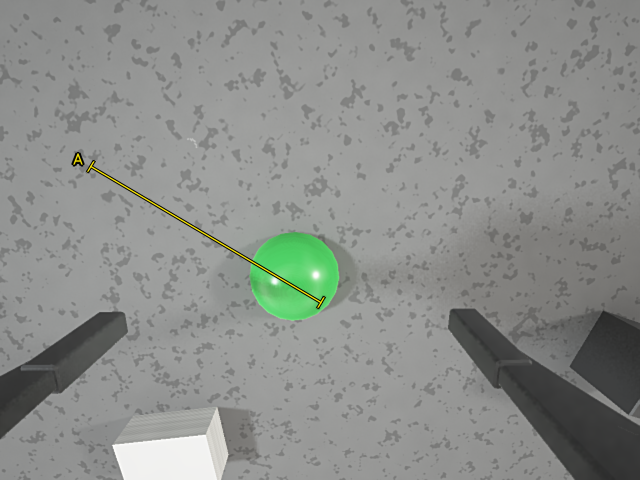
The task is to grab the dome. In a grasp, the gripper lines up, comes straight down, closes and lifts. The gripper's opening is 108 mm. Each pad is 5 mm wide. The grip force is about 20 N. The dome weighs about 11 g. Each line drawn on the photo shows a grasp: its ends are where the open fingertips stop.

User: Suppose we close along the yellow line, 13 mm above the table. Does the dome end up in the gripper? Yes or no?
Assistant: No
